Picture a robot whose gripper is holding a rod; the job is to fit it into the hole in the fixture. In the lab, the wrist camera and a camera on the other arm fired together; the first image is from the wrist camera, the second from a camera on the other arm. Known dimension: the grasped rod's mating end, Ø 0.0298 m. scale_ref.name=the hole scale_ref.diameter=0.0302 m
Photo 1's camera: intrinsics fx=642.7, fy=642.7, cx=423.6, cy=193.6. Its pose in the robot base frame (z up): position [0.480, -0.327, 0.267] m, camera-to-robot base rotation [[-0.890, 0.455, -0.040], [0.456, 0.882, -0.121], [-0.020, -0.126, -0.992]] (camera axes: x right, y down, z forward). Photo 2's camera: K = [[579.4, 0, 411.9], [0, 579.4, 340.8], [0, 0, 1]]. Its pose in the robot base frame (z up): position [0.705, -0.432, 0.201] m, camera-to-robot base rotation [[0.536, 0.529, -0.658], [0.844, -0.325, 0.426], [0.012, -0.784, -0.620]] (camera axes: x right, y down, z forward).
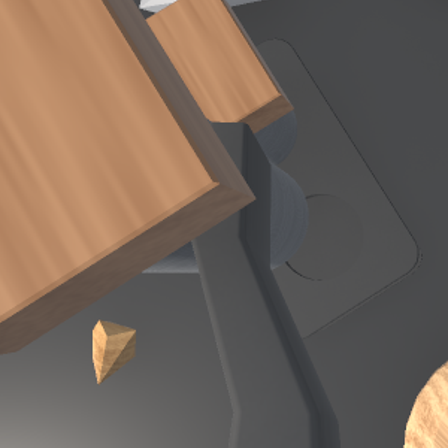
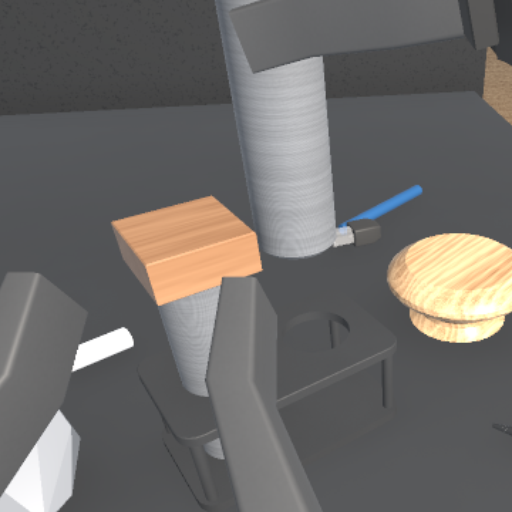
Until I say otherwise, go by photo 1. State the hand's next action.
Move the rod 8.9 mm to the right and 2.0 mm toward the bottom of the picture. Then push it straight in.
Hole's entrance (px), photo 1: (320, 236)
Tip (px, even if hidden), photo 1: (255, 218)
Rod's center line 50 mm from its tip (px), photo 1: (184, 195)
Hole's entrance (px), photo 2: (315, 331)
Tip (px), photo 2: (297, 242)
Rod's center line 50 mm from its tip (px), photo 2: (280, 106)
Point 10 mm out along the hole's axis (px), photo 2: (313, 312)
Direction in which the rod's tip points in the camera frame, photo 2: [-0.01, 0.79, 0.62]
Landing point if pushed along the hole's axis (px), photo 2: (310, 343)
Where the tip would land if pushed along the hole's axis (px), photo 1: (295, 230)

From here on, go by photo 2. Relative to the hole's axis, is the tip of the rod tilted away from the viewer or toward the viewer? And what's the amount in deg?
0 degrees

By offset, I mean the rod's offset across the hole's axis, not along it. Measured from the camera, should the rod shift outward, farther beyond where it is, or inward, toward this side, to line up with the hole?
Outward

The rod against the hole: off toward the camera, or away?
toward the camera
